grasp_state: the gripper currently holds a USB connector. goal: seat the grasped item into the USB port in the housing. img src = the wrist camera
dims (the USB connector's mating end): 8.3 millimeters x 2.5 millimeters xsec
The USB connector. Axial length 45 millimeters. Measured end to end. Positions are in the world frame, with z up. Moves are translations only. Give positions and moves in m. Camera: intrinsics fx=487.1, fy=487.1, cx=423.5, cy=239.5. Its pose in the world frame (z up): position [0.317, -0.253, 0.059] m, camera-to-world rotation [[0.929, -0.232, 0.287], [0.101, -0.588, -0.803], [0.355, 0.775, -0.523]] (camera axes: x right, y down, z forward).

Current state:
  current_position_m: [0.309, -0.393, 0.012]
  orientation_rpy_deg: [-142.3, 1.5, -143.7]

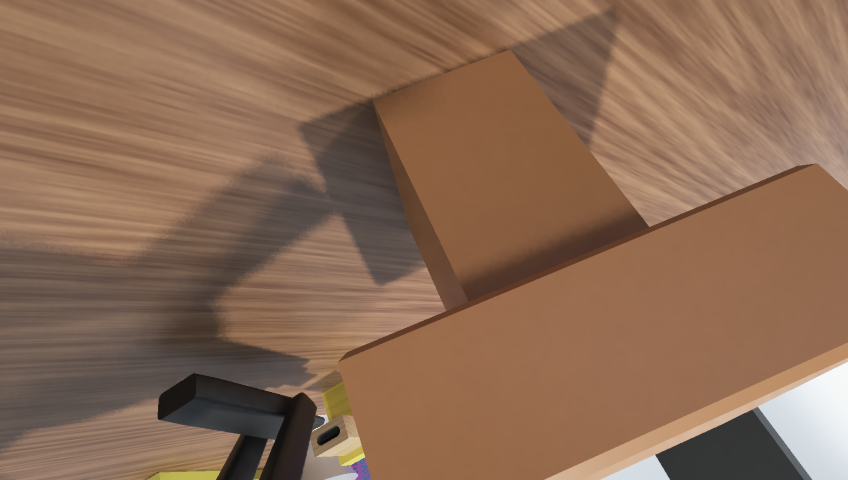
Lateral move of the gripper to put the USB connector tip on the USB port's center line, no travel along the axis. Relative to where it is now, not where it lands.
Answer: [0.001, 0.001, 0.004]
